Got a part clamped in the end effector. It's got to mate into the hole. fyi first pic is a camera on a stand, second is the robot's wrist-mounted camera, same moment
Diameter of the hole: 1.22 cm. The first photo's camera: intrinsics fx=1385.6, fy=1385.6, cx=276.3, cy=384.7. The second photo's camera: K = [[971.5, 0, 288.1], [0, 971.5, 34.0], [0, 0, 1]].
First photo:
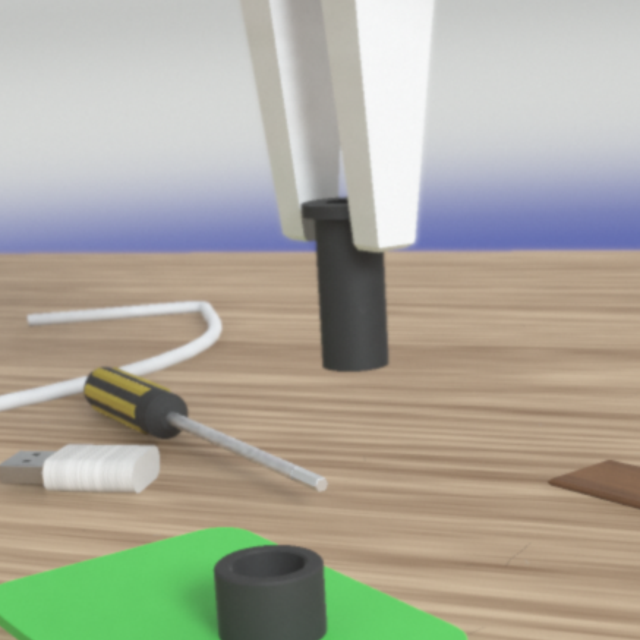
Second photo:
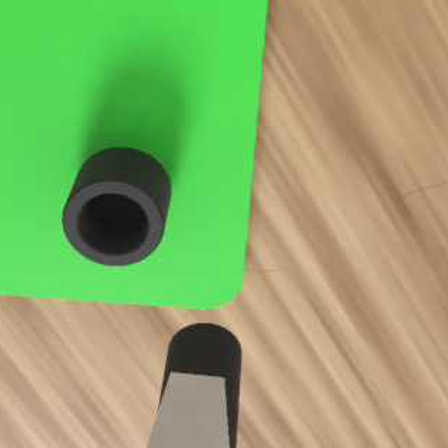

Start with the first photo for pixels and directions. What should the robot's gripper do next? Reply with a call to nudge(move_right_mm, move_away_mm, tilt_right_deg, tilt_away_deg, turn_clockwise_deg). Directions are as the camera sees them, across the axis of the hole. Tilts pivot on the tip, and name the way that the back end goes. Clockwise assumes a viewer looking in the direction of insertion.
nudge(-15.9, -9.1, 0, 0, 0)
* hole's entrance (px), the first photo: [268, 562]
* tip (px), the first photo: [355, 364]
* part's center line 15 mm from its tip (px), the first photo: [350, 272]
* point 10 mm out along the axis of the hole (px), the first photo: [264, 503]
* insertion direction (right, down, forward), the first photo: [0.06, 0.97, 0.23]
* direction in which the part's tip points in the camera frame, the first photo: [0.06, 0.97, 0.23]
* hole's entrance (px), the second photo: [113, 224]
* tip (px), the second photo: [204, 353]
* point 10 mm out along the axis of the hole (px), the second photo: [103, 257]
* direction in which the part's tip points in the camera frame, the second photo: [0.00, -0.36, 0.93]
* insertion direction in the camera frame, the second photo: [0.00, -0.36, 0.93]
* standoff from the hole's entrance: 29.8 mm
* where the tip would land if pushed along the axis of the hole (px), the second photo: [217, 238]
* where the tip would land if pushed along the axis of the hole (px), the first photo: [364, 538]
